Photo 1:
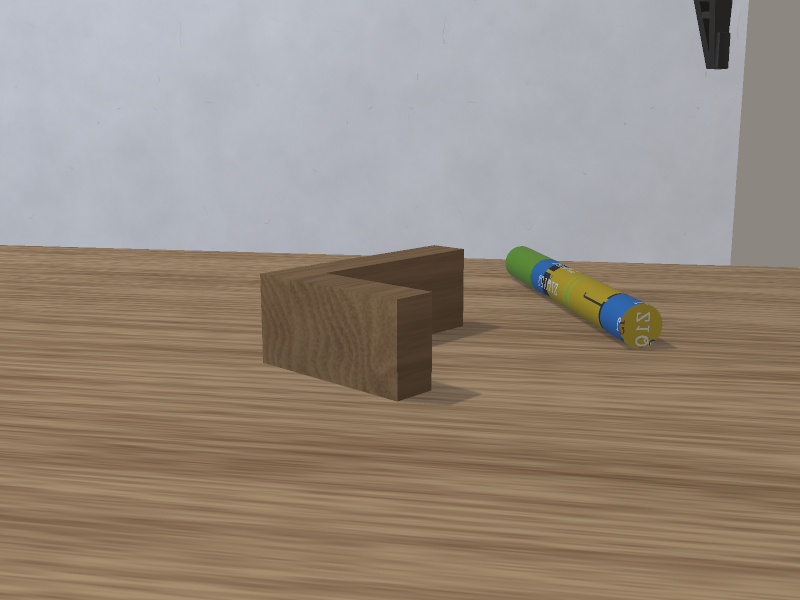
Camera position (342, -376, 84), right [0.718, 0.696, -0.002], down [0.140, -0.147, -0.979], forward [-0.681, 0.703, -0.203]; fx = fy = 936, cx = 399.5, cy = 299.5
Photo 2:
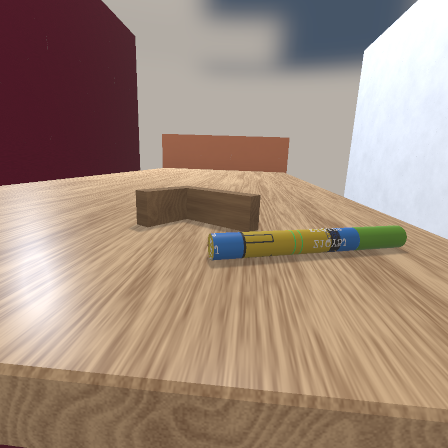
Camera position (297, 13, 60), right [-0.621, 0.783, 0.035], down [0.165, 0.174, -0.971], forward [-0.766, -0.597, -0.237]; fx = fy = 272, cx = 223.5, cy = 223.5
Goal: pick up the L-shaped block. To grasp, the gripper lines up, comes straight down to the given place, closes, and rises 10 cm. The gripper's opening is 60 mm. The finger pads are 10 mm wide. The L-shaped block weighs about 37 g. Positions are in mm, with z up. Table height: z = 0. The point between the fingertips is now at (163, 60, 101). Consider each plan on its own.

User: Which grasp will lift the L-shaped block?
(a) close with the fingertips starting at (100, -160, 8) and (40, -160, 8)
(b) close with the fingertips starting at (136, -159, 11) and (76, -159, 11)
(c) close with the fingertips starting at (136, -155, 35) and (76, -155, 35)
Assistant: (b)
